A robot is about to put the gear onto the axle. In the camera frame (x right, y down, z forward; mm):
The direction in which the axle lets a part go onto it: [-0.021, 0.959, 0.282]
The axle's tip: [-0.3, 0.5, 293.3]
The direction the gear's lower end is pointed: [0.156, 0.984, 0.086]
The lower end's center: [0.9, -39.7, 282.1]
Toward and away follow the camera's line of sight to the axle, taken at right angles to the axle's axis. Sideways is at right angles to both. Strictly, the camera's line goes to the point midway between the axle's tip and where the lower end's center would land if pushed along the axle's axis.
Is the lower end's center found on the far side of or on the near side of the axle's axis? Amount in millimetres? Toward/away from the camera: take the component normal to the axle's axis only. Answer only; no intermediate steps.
far side, 1 mm
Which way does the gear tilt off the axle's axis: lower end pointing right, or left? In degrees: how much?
right, 10°
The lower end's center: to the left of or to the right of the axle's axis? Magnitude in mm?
0 mm
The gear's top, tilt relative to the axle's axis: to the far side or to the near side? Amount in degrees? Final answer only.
far side, 11°
